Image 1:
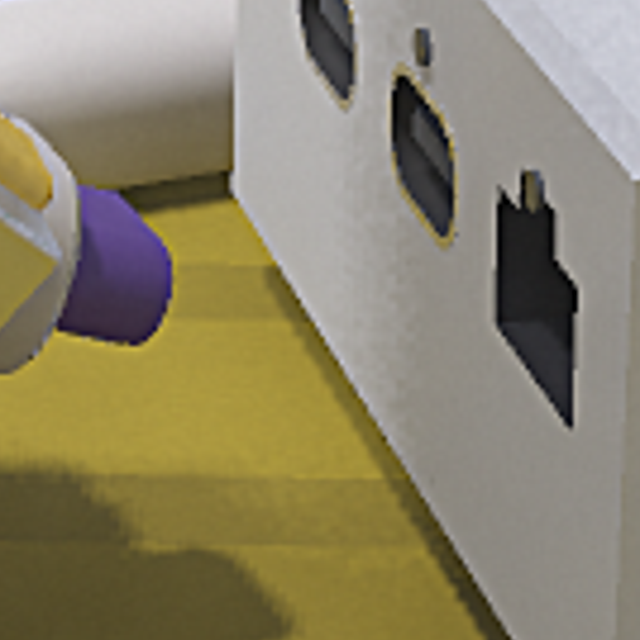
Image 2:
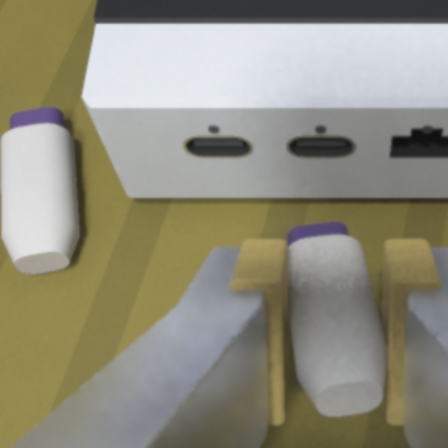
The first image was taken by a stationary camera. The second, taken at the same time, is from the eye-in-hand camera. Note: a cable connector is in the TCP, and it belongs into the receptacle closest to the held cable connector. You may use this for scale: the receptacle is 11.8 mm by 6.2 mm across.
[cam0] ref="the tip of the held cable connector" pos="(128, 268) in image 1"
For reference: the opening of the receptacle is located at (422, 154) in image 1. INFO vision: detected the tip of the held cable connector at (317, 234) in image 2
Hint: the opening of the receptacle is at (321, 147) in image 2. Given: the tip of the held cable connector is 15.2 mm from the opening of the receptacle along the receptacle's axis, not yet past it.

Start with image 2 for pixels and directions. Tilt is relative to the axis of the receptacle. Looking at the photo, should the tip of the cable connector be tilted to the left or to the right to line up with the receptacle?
To the right.
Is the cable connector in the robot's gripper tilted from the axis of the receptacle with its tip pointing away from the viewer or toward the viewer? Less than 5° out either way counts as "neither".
away
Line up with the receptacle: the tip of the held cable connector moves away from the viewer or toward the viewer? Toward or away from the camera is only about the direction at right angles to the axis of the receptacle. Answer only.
toward
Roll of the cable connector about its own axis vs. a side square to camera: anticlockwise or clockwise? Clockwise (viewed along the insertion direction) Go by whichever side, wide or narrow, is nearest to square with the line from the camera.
clockwise
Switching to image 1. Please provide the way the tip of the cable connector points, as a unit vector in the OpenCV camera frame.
[0.90, 0.23, 0.37]
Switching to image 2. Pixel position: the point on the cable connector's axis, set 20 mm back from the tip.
(333, 317)
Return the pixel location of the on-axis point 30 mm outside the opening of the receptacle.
(319, 298)
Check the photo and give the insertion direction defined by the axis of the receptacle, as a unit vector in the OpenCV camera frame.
[0.00, -0.87, 0.49]
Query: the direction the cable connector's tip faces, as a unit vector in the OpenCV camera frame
[-0.15, -0.65, 0.74]
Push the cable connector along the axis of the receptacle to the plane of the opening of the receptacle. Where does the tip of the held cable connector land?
(318, 163)
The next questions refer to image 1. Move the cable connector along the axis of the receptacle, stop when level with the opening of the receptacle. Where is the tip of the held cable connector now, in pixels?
(416, 248)
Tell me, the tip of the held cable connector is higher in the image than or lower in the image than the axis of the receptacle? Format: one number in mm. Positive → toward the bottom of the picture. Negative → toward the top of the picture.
5
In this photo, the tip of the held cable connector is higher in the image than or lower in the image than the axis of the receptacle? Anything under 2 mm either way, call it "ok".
lower
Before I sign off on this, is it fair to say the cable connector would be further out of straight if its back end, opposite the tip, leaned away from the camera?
No
